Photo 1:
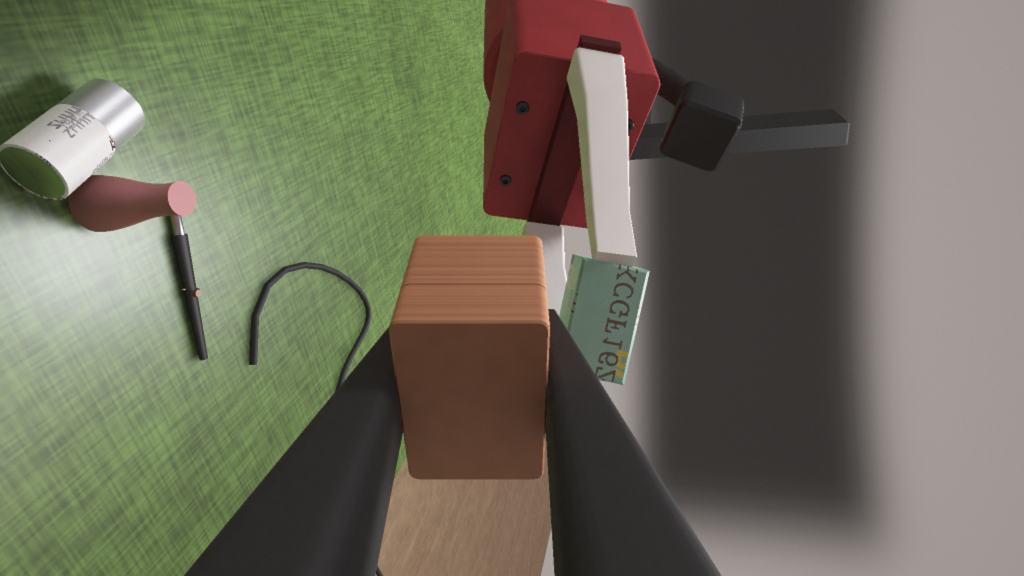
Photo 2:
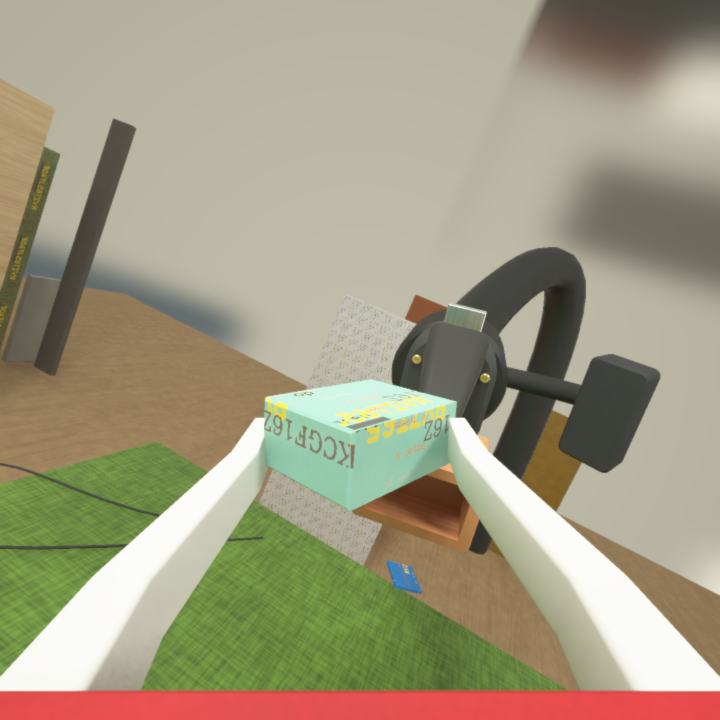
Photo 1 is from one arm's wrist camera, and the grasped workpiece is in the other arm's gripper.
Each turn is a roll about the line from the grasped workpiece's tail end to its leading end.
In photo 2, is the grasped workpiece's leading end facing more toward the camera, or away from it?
Away
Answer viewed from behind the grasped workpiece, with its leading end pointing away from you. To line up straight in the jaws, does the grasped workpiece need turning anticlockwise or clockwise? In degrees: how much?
6° anticlockwise
